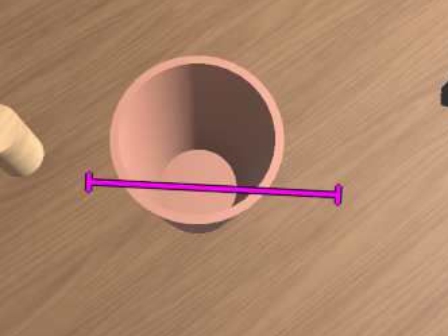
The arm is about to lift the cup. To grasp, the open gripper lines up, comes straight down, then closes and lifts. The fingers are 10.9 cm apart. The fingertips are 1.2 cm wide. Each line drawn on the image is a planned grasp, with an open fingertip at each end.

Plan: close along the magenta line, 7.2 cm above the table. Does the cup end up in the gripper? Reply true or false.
true
